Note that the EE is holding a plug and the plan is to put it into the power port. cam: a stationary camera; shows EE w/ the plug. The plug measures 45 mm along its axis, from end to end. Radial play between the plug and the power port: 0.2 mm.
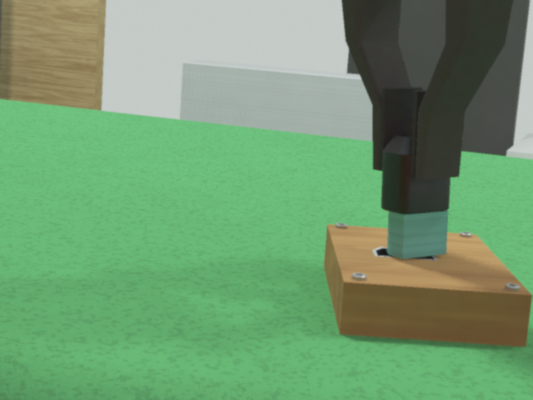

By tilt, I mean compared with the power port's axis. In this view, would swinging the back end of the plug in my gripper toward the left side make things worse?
Yes

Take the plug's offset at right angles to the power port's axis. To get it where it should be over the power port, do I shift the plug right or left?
left
